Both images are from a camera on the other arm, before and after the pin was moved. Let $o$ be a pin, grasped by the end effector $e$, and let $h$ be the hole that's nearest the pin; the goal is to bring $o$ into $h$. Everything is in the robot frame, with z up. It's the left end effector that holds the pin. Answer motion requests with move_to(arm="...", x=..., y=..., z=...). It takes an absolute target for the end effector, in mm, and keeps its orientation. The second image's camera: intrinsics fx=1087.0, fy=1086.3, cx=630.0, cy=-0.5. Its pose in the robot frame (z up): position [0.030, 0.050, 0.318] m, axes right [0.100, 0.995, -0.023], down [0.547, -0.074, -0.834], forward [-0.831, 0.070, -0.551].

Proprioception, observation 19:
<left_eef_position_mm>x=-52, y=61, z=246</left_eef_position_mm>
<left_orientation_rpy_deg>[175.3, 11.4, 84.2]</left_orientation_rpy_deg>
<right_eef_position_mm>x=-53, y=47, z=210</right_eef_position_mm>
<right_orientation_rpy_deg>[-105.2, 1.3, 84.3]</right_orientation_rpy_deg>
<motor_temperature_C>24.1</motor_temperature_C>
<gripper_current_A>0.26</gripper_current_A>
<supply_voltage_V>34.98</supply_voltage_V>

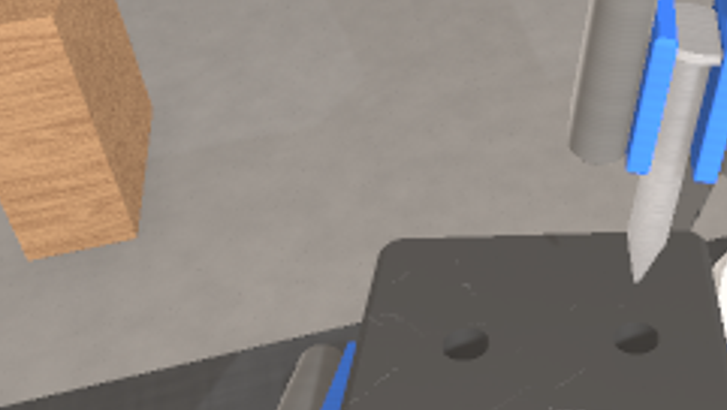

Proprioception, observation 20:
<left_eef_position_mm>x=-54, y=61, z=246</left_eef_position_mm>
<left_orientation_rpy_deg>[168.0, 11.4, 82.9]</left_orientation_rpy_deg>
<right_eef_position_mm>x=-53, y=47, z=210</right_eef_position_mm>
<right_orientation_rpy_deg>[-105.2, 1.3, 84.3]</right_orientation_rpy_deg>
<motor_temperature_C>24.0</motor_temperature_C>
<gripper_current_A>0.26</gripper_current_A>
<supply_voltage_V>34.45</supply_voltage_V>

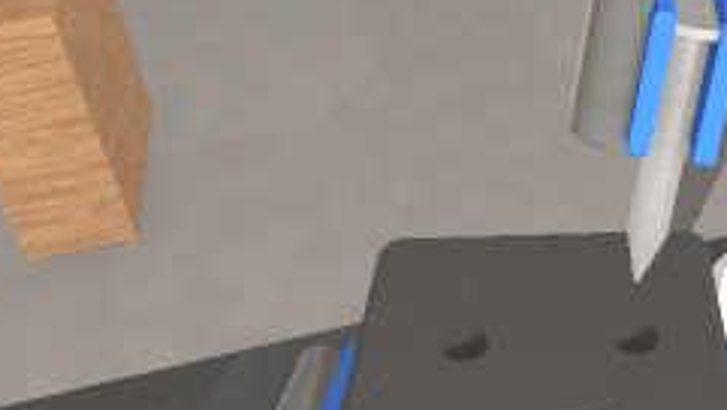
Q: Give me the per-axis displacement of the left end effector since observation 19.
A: x=-2, y=0, z=0

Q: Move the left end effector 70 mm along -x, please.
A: move_to(arm="left", x=-124, y=61, z=246)
